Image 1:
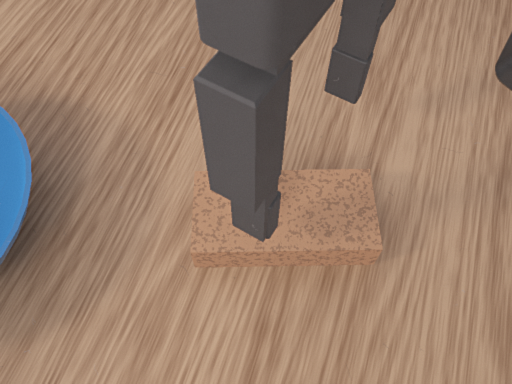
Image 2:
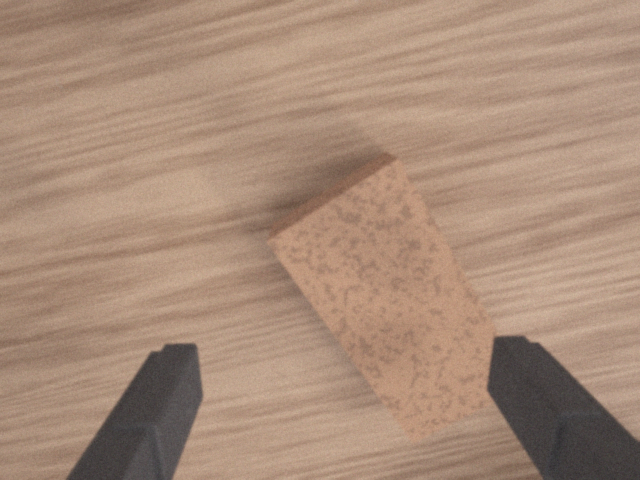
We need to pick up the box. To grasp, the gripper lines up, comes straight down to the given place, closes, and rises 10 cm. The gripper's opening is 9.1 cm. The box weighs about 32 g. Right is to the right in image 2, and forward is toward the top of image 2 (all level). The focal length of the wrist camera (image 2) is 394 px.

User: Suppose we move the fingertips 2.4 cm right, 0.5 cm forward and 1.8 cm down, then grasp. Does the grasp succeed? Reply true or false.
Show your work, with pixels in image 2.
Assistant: Open fingertips: (280, 326) and (534, 321)
Their height above the table: 2.9 cm
Way in: clear.
Between the pads: nothing. They close 0.5 cm short of it.
Answer: false
